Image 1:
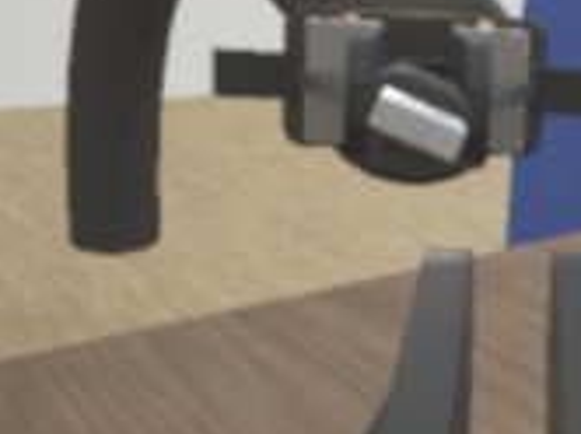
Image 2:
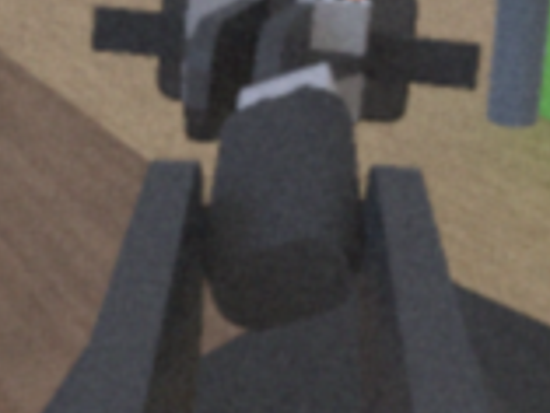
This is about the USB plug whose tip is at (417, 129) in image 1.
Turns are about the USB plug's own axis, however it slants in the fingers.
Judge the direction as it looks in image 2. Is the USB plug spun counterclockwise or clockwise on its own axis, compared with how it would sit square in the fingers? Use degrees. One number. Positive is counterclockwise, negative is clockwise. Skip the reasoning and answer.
21.4
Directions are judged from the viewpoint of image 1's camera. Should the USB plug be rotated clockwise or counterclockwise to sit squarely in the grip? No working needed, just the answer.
counterclockwise
